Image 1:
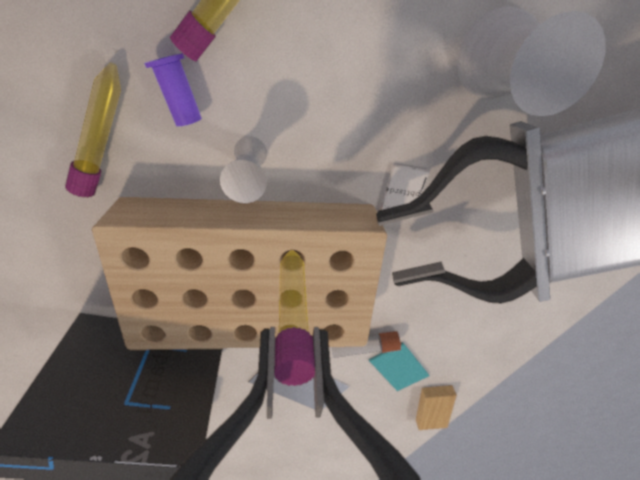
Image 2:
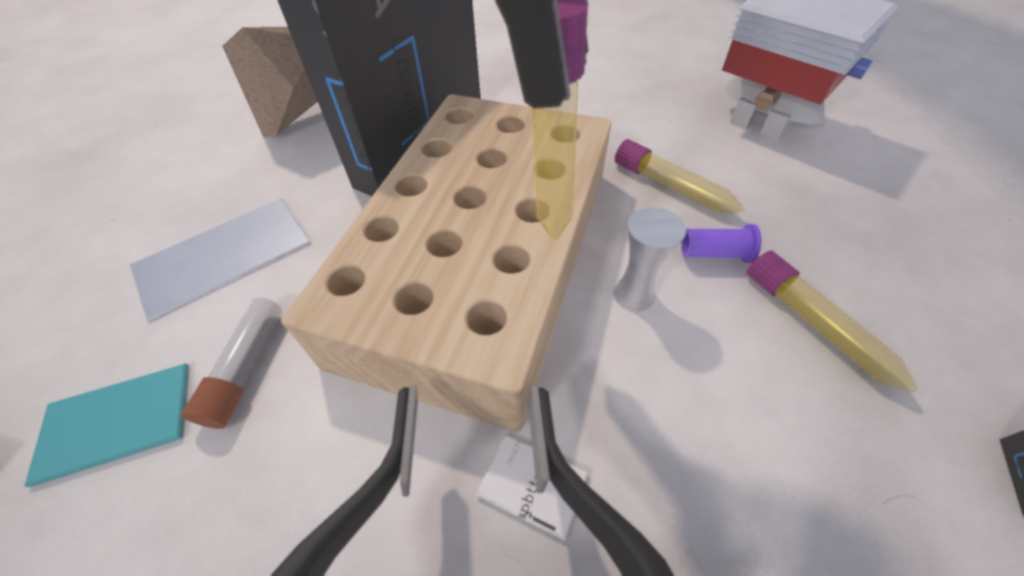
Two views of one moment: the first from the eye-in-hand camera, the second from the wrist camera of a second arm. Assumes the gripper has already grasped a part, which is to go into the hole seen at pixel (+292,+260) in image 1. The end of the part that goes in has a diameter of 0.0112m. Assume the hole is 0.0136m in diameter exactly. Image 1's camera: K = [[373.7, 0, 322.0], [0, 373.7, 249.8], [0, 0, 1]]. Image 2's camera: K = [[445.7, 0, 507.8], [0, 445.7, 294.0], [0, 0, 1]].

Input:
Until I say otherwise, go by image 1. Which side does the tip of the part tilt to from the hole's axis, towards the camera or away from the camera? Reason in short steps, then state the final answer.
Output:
Tip at [291, 252]
50 mm back along its center line: [293, 330]
If it were straight, that would be at [293, 325]
The difference has a component of 5.2 px away from the camera
At about 1.97 px/mm, that's 5.2 / 1.97 = 2.6 mm
Its tail end leans asin(2.6 / 50) = 3° that way, so its tip points towards the camera
Final answer: Towards
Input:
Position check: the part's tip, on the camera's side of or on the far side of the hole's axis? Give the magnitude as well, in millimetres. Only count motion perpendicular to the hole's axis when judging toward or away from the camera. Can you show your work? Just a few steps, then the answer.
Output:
Image 1: tip at [291, 252], hole at [292, 260]
Image 2: tip at [554, 236], hole at [511, 258]
Let g be the gap along the axis, d the offset away from image 1's camera, and s the offset to the right in image 1
s ≈ -0.1 mm
In image 1 it looks -4.2 mm out along the axis: 0.56 g + 0.83 d = -4.2
In image 2 it looks 14.6 mm across the axis (right is positive): -0.96 d - 0.29 s = 14.6
Solving: g = 15.0 mm, d = -15.2 mm
Final answer: Camera's side, 15.2 mm
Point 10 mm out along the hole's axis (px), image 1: [292, 271]
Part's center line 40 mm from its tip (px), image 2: [554, 128]
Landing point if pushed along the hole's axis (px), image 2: [552, 265]
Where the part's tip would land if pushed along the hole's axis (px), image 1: [291, 236]
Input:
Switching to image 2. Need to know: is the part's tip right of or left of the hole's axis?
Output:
Right
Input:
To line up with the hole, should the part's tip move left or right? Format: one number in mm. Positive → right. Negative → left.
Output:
-14.8
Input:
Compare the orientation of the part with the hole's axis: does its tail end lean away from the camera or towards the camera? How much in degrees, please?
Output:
Away, 1°
